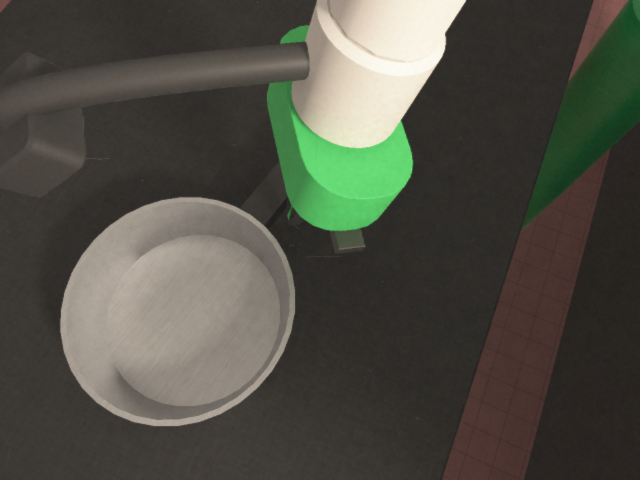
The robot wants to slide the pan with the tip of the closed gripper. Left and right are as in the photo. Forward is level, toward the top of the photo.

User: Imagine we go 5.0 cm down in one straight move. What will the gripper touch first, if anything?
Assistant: Nothing
